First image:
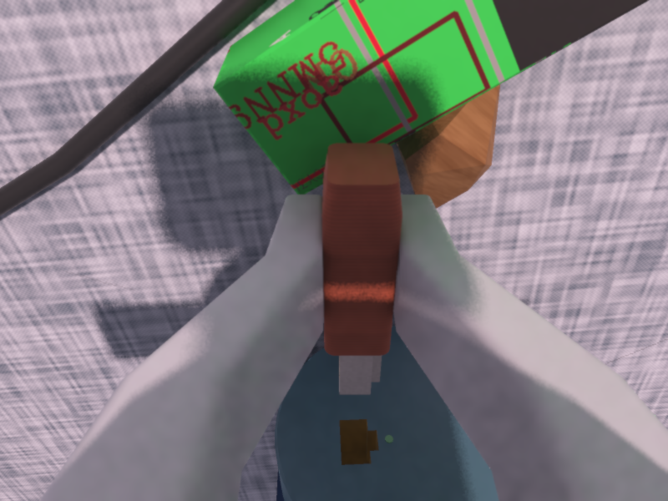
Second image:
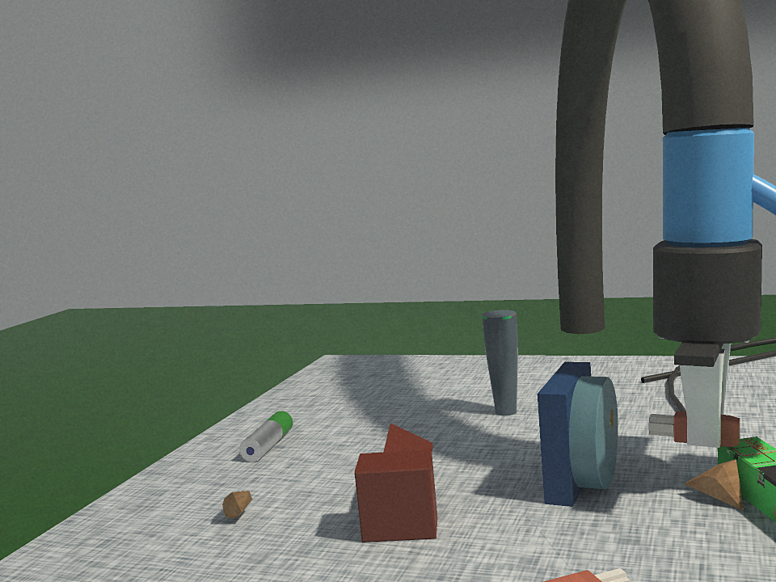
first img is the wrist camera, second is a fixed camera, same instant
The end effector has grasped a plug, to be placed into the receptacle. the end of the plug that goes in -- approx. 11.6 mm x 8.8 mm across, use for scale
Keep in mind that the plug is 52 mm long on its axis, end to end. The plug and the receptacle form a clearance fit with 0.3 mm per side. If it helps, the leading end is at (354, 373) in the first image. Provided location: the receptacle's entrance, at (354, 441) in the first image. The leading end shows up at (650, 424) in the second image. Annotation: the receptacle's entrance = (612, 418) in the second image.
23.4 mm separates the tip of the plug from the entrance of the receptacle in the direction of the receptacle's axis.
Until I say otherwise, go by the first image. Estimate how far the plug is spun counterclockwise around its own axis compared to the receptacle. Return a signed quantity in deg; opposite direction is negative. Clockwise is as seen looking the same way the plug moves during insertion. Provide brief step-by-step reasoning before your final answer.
Across its leading end, its midline runs from (334, 373) to (373, 373)
Matched to the receptacle, that would run from (334, 374) to (373, 373)
So it's rolled about 2° clockwise
Answer: -2
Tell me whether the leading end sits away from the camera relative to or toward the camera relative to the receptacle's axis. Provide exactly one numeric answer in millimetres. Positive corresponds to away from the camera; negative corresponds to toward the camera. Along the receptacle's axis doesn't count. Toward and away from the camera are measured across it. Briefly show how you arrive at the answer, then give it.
The first image: leading end at (354, 373), receptacle at (354, 441)
The second image: leading end at (650, 424), receptacle at (612, 418)
Let g be the gap along the axis, d the offset away from the first image's camera, and s the offset to the right in the first image
s ≈ -0.2 mm
In the first image it looks 14.0 mm out along the axis: 0.52 g + 0.86 d = 14.0
In the second image it looks 23.1 mm out along the axis: 0.98 g + 0.05 d - 0.18 s = 23.1
Solving: g = 23.4 mm, d = 2.1 mm
Answer: 2.1
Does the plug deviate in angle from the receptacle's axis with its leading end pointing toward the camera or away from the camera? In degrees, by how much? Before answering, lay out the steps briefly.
Leading end at (354, 373)
50 mm back along its center line: (361, 173)
If it were straight, that would be at (355, 178)
The difference has a component of 4.8 px away from the camera
At about 3.08 px/mm, that's 4.8 / 3.08 = 1.6 mm
Its tail end leans asin(1.6 / 50) = 2° that way, so its leading end points toward the camera
Answer: toward, 2°
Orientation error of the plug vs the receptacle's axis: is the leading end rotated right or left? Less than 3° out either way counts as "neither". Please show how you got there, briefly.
Leading end at (354, 373)
50 mm back along its center line: (361, 173)
If it were straight, that would be at (355, 178)
The difference has a component of 6.4 px right
At about 6.14 px/mm, that's 6.4 / 6.14 = 1.0 mm
Its tail end leans asin(1.0 / 50) = 1° that way, so its leading end points left
Answer: neither
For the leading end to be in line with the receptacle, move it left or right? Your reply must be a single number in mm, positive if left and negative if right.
-0.2
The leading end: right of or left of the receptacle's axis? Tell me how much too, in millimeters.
left, 0.2 mm
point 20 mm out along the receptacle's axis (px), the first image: (355, 391)
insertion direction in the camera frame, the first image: [0.02, 0.79, 0.62]
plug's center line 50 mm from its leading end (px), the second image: (735, 431)
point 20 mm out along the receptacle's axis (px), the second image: (644, 420)
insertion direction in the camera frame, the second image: [-0.91, 0.01, 0.42]
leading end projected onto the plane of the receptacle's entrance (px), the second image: (612, 422)
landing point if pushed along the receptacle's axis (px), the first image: (353, 432)
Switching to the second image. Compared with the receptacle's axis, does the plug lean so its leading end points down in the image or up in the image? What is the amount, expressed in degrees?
up, 2°
